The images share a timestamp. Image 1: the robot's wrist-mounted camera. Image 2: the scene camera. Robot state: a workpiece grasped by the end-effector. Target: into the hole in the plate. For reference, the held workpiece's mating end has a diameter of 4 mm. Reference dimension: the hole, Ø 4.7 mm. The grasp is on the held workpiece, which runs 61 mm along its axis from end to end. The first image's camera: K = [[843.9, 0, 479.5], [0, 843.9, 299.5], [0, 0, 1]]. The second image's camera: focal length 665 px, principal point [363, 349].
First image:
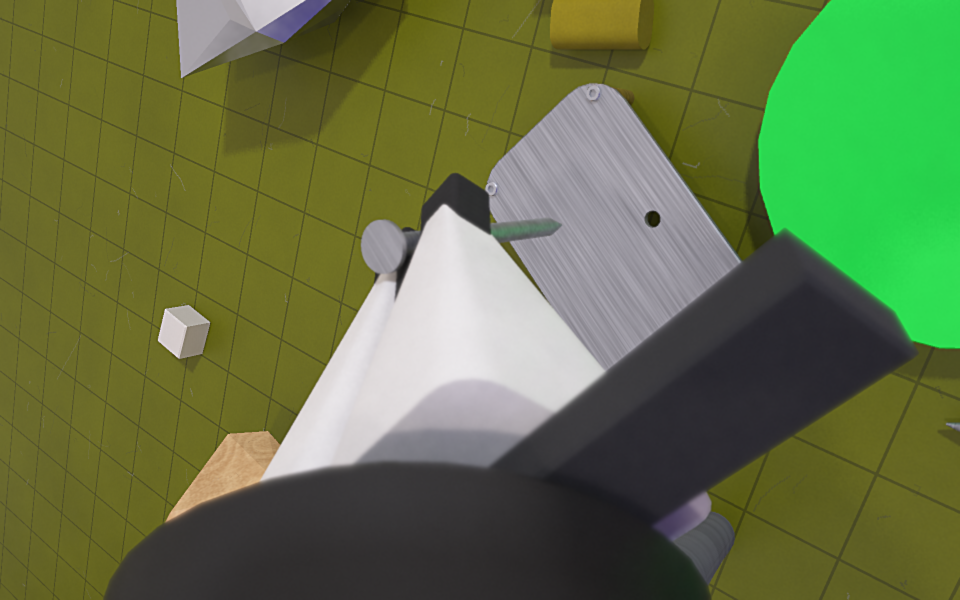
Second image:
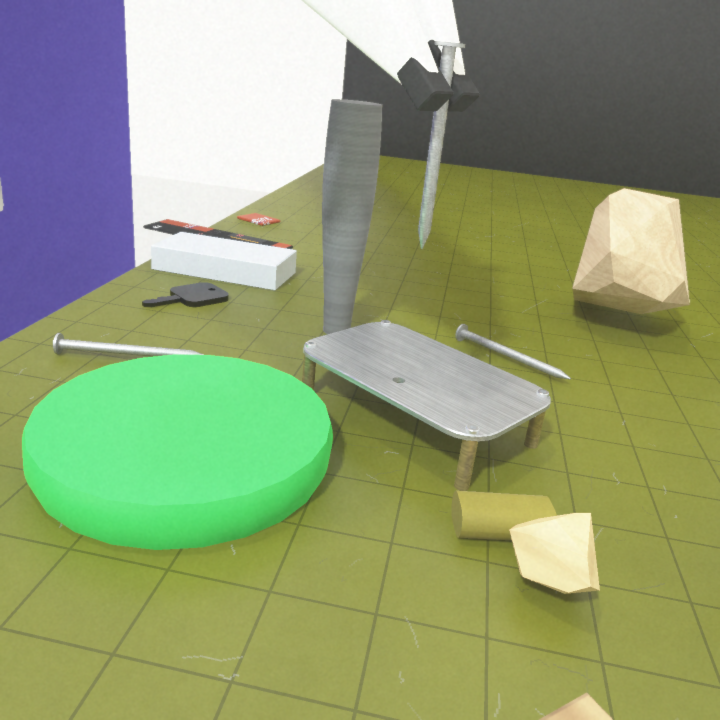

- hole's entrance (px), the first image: [652, 219]
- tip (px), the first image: [561, 225]
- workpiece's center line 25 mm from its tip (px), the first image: [501, 232]
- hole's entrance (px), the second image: [398, 380]
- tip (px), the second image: [421, 248]
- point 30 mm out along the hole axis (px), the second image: [409, 301]
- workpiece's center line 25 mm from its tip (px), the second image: [432, 170]
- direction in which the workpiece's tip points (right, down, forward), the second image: [-0.10, 0.91, 0.40]
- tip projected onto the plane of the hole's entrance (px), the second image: [403, 381]
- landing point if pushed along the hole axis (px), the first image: [647, 214]
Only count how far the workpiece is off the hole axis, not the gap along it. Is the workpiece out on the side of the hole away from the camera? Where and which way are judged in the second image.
No
